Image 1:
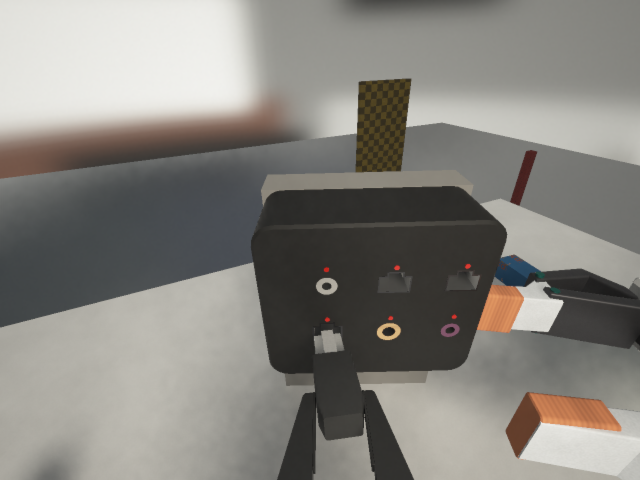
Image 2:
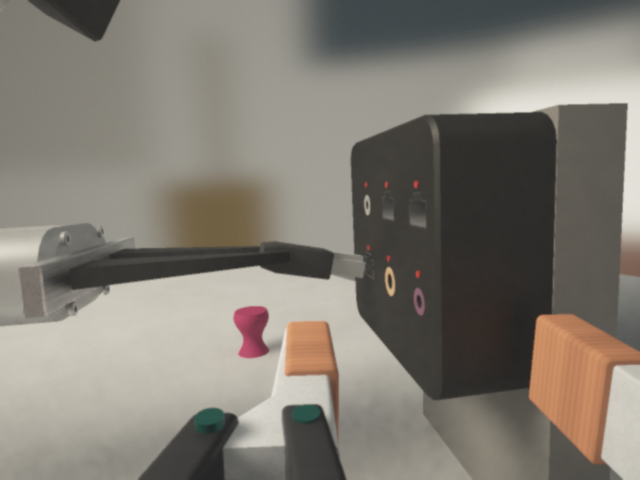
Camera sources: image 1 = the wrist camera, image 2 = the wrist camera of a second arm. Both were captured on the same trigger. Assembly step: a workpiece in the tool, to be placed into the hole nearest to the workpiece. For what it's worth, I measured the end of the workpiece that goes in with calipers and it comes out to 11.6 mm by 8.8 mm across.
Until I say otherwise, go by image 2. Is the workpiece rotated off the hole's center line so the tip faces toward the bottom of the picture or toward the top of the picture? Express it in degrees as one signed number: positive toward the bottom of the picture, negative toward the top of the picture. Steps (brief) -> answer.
Tip at [359, 268]
30 mm back along its center line: [293, 259]
If it were straight, that would be at [291, 274]
The difference has a component of 14.5 px toward the top of the picture
At about 2.37 px/mm, that's 14.5 / 2.37 = 6.1 mm
Its tail end leans asin(6.1 / 30) = 12° that way, so its tip points toward the bottom of the picture
Final answer: 12
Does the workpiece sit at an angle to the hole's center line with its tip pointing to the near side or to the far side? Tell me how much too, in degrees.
far side, 8°
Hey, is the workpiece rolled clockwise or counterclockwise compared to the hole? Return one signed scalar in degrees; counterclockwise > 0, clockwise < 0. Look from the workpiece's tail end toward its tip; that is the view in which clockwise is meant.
2
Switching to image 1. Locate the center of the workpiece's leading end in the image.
[327, 340]
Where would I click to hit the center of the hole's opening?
[327, 333]
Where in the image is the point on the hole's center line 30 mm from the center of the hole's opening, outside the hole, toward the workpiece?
[329, 395]
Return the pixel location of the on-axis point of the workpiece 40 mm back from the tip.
[341, 416]
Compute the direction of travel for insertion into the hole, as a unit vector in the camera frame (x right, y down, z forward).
[-0.01, -0.51, 0.86]
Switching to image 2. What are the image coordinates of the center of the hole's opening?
[369, 267]
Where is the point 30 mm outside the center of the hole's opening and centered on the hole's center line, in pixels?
[301, 272]
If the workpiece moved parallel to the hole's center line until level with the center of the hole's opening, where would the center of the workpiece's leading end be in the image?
[369, 267]
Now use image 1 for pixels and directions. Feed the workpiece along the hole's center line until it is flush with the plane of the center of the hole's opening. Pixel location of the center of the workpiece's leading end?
[327, 333]
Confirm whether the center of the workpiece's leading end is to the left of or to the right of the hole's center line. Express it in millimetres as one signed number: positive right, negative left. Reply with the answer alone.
-0.2
